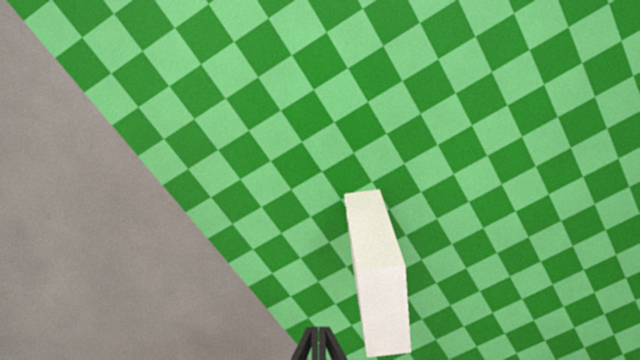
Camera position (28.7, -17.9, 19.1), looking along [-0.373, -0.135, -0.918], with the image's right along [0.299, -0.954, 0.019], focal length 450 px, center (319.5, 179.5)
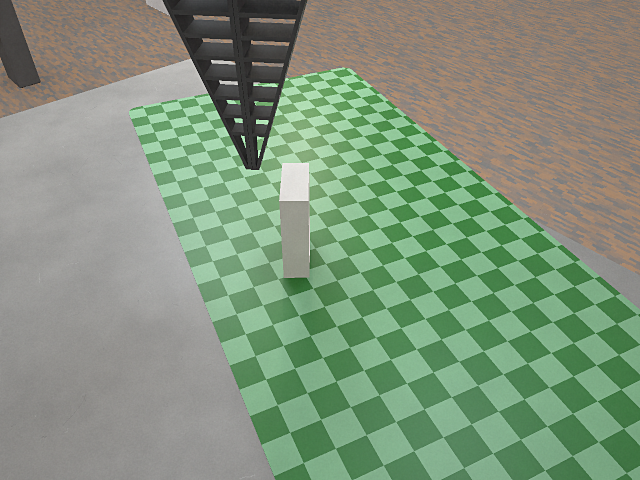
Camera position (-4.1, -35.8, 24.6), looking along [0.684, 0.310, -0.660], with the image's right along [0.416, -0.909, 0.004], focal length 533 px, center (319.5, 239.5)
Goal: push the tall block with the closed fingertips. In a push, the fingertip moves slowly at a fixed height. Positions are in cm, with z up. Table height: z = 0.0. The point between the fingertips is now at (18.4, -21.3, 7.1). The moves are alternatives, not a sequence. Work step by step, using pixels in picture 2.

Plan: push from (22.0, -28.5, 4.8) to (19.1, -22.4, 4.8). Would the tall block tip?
Center of mass: (296, 221)
Path: (386, 196) to (277, 196)
The push is 4.8 cm up, and the edge of the base is 0.9 cm past the center of mass.
Tipping takes table friction over about 0.2, and most tables have more.
Answer: Yes

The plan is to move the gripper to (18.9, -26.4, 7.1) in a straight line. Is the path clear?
Path of the gripper's tip: (253, 166) to (337, 183)
Height above the table: 7.1 cm to 7.1 cm
Nothing is in the way.
Answer: Yes
